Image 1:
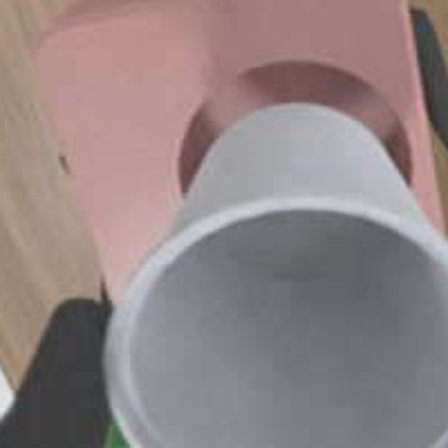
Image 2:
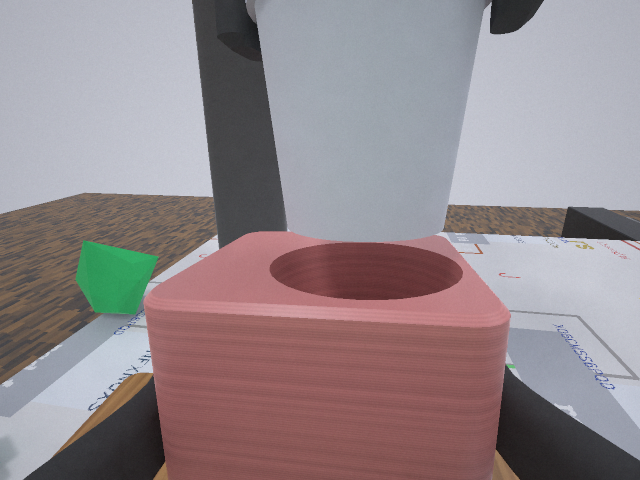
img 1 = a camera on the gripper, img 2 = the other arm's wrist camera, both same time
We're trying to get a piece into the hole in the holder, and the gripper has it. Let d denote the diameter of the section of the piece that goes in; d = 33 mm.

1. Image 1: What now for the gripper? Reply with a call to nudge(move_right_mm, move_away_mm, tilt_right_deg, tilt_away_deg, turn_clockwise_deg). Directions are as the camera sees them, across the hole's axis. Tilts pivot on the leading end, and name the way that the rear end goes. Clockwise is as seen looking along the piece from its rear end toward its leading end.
nudge(0.0, 0.0, 0, 0, 0)
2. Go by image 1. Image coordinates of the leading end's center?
(296, 196)
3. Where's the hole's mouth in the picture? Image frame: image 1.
(295, 172)
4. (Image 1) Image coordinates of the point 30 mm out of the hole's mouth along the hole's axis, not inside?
(299, 266)
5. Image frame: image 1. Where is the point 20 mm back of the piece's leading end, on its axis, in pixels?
(299, 262)
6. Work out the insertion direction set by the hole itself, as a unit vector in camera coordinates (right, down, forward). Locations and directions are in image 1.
[-0.01, -0.31, 0.95]
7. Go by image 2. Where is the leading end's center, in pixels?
(363, 224)
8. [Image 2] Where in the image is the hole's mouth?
(363, 263)
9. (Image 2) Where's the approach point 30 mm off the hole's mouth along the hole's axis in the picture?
(364, 123)
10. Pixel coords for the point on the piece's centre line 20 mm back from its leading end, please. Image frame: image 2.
(364, 128)
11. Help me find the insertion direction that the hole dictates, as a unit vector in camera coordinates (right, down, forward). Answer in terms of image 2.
[0.02, 0.97, 0.22]
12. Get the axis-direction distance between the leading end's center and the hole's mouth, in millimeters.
8.9
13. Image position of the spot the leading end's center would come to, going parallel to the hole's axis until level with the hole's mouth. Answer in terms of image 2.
(363, 263)
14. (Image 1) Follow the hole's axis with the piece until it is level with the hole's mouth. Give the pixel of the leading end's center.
(295, 172)
